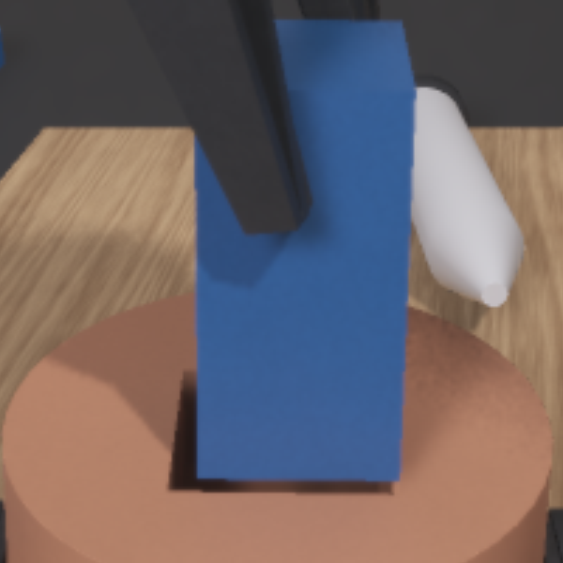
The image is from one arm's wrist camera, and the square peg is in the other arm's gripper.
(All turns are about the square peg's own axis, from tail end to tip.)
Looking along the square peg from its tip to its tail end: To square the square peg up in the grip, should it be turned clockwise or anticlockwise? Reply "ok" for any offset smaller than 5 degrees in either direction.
Anticlockwise
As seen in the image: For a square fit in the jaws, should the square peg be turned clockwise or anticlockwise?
Clockwise
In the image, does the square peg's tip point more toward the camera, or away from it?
Away
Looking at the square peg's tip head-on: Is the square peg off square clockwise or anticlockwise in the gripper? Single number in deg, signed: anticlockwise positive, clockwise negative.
-17
